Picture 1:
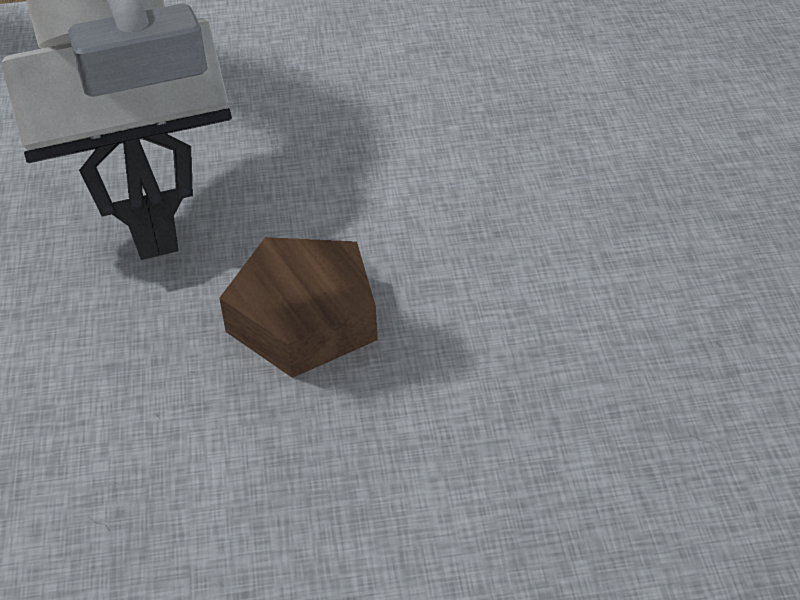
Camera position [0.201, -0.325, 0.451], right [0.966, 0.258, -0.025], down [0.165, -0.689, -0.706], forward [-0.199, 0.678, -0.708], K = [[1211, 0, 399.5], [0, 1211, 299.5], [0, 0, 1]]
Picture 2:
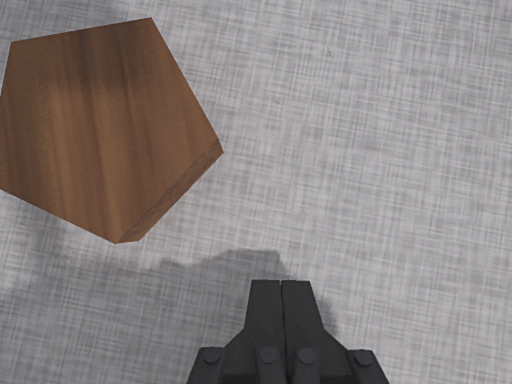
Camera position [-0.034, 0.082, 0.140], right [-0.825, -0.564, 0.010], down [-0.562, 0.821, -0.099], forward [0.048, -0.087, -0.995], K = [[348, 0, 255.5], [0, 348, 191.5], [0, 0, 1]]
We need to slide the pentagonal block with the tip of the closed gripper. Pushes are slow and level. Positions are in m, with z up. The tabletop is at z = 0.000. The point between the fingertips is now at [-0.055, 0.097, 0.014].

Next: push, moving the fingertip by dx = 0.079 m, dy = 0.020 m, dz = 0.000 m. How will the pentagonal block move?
It slides, and turns clockwise by about 35° (seen from above).

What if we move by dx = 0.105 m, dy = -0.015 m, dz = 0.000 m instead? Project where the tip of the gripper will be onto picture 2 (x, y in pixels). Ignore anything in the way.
[68, 98]

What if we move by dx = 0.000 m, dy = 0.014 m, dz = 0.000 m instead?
[257, 328]

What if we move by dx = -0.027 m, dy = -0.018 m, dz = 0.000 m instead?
[371, 297]

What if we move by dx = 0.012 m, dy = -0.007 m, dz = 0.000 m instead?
[264, 259]
